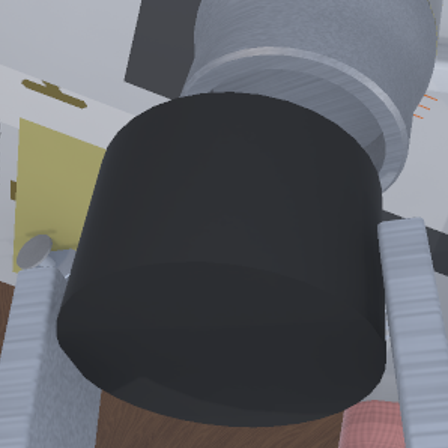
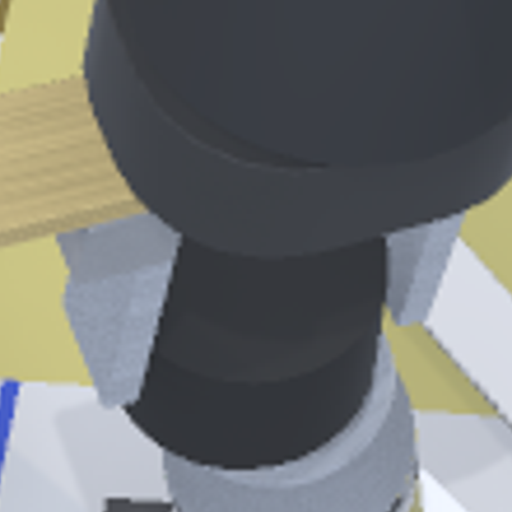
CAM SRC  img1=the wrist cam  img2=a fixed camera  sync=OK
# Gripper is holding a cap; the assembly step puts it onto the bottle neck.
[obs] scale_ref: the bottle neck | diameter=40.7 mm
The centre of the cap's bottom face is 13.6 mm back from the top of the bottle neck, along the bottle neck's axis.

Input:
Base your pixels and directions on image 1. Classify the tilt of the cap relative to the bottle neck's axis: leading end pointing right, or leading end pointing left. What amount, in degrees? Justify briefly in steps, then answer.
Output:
Leading end at (240, 199)
20 mm back along its center line: (227, 300)
If it were straight, that would be at (210, 302)
The difference has a component of 16.2 px right
At about 6.68 px/mm, that's 16.2 / 6.68 = 2.4 mm
Its rear end leans asin(2.4 / 20) = 7° that way, so its leading end points left
So: Left, 7°

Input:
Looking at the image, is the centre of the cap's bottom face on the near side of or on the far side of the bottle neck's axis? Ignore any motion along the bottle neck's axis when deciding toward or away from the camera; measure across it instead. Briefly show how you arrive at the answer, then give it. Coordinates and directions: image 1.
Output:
Image 1: leading end at (240, 199), bottle neck at (288, 143)
Image 2: leading end at (243, 353), bottle neck at (280, 379)
Let g be the gap along the axis, d the offset away from image 1's camera, and s the offset to the right in image 1
s ≈ -5.5 mm
In image 1 it looks 10.8 mm out along the axis: 0.75 g + 0.67 d + 0.02 s = 10.8
In image 2 it looks 5.6 mm out along the axis: 0.44 g - 0.89 d - 0.12 s = 5.6
Solving: g = 13.5 mm, d = 1.1 mm
So: Far side

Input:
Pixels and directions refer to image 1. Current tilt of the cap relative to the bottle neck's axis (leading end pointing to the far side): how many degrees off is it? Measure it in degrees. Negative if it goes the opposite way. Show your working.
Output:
If it were straight, the cap would be seen about 53° from end-on
It's seen about 49° from end-on
Its rear end leans 53 - 49 = 4° to the near side, so its leading end points to the far side
So: 4

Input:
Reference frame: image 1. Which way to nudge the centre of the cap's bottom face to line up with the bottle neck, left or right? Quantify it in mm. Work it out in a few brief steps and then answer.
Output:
Leading end at (240, 199), bottle neck at (288, 143)
Gap along the axis ≈ 13.6 mm
Pushed straight on, it lands at (257, 139)
Its miss has a component of 31.4 px left
Scale that way ≈ 5.74 px/mm
Offset = 31.4 / 5.74 = 5.5 mm
So: Right, 5.5 mm
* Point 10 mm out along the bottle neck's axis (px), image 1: (277, 187)
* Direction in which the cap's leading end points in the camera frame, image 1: [0.09, -0.80, 0.59]
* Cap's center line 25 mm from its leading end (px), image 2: (250, 278)
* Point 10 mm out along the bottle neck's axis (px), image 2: (276, 355)
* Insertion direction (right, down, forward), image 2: [-0.09, 0.58, 0.81]
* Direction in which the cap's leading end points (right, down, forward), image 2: [-0.20, 0.64, 0.74]
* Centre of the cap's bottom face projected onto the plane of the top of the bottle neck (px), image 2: (249, 387)
